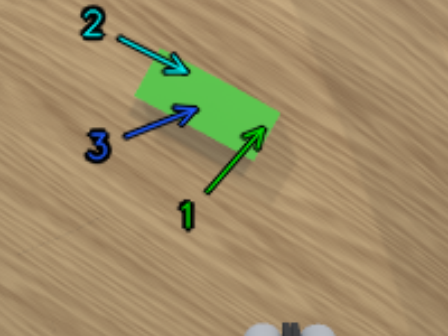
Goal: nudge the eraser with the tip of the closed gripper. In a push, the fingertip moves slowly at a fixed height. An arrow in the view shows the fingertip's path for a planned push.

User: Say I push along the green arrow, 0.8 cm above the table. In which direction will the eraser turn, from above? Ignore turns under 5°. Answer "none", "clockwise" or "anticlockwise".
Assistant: anticlockwise
